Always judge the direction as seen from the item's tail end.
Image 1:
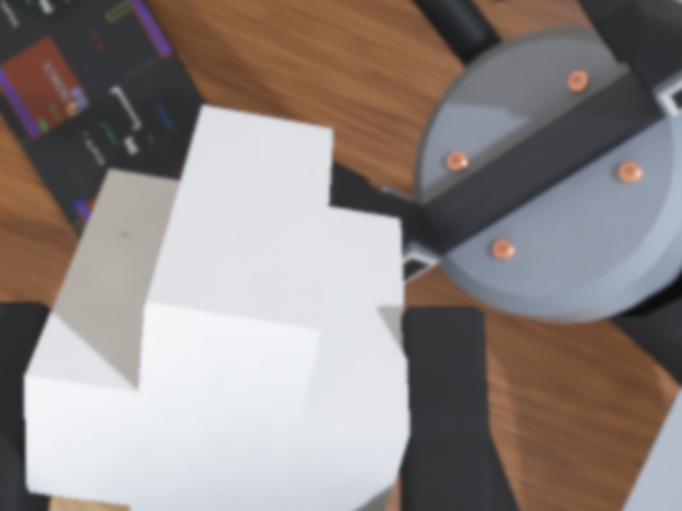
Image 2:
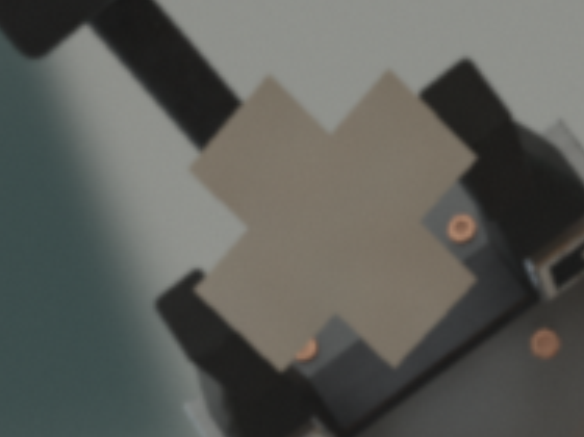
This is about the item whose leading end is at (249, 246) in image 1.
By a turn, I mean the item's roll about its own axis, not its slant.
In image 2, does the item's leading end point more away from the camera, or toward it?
Toward
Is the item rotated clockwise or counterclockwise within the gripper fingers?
Clockwise
